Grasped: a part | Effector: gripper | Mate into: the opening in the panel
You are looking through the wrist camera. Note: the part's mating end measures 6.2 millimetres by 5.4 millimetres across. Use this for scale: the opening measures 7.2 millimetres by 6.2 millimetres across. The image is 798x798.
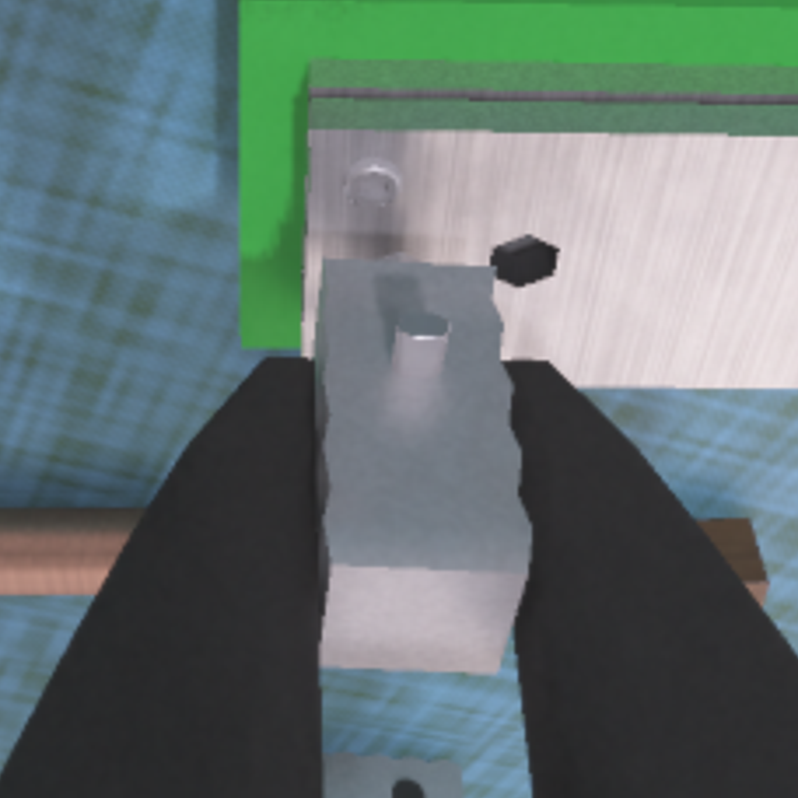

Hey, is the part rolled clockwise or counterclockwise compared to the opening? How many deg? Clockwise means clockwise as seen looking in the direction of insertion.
clockwise, 2.0°
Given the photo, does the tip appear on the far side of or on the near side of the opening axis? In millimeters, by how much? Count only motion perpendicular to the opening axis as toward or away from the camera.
near side, 2 mm
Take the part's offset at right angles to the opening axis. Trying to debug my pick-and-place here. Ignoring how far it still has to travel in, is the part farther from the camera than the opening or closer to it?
Closer
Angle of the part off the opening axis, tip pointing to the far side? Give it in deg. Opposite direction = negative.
-0.1
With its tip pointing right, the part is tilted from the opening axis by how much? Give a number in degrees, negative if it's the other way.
1.0
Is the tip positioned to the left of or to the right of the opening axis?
left
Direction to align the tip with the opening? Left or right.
right
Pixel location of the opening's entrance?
(523, 261)
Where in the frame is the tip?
(397, 273)
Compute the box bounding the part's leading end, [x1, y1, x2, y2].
[366, 251, 427, 295]
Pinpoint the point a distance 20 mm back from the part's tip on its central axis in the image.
(408, 457)
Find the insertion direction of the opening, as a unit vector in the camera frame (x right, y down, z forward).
[0.00, -0.65, 0.76]
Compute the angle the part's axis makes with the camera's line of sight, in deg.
46.7°
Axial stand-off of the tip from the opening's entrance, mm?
2 mm
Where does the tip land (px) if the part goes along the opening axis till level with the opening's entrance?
(395, 258)
